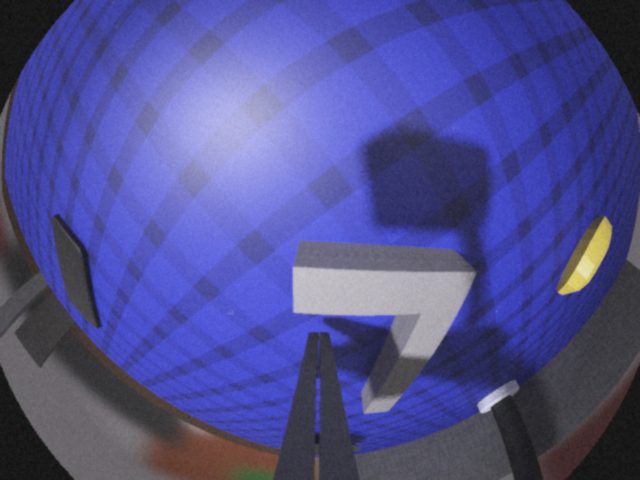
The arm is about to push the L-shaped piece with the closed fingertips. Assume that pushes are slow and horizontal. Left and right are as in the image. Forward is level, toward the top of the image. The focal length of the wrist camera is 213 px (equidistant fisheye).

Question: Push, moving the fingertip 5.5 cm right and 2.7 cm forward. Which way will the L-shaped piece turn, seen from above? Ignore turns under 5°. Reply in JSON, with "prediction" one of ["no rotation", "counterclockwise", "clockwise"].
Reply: {"prediction": "clockwise"}

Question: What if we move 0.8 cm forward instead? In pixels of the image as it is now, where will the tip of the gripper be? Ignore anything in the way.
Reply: (318, 324)

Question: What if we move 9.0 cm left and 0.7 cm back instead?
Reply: (177, 325)

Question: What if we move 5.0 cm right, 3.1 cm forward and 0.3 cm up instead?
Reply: (429, 287)

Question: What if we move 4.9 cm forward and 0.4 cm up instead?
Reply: (318, 256)
